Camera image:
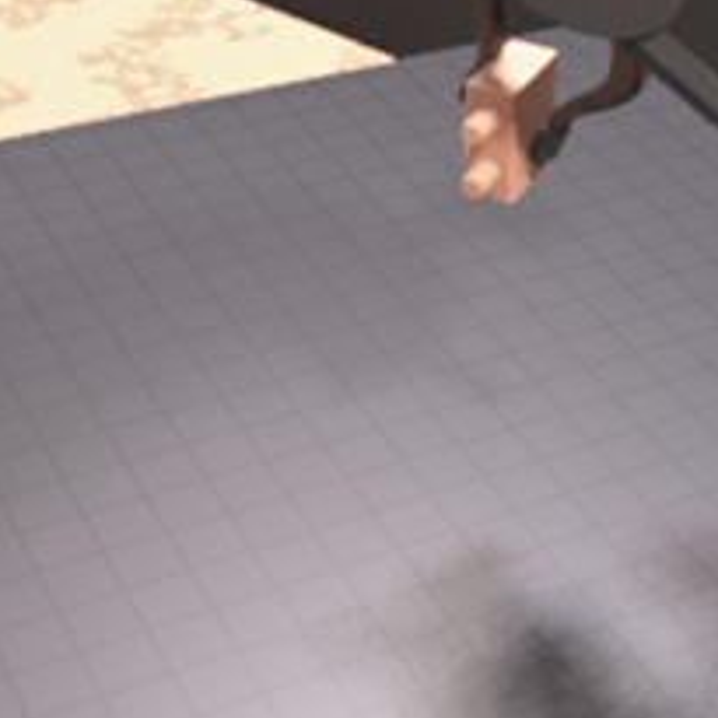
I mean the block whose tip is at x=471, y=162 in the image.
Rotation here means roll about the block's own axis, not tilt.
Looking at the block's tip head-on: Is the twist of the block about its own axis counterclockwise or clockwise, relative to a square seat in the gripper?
counterclockwise
